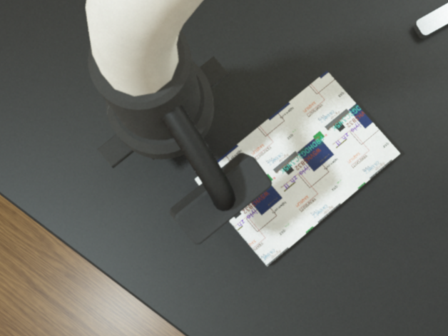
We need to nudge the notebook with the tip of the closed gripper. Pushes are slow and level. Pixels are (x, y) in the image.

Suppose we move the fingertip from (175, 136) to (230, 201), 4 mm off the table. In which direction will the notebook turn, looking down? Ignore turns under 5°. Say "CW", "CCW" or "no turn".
CCW
